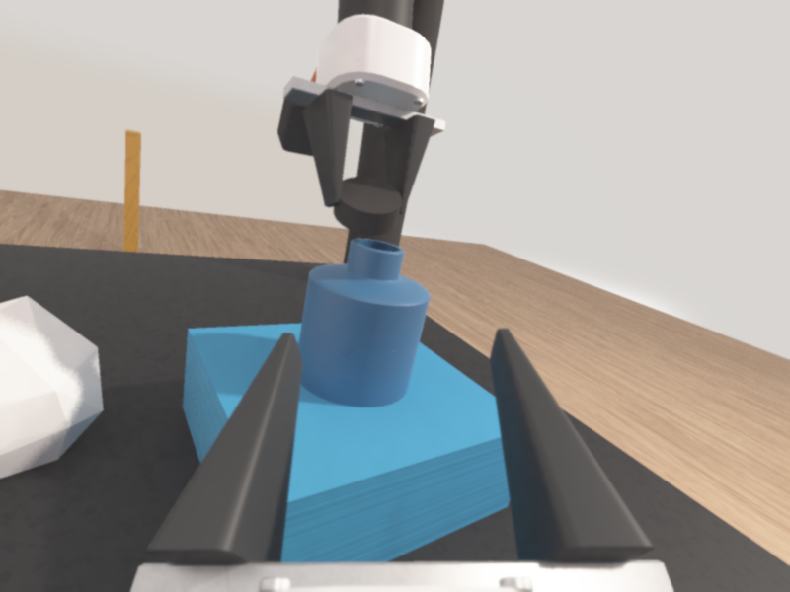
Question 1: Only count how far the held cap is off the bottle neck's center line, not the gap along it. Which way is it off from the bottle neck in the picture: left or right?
Left
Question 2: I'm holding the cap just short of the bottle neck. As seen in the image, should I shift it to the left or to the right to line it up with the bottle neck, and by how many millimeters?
To the right, 10.1 mm
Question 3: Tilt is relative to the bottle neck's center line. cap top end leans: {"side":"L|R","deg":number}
{"side":"R","deg":2}
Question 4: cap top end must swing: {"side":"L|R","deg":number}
{"side":"L","deg":2}
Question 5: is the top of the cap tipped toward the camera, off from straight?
yes
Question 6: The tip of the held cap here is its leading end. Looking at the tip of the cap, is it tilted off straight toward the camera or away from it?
Away
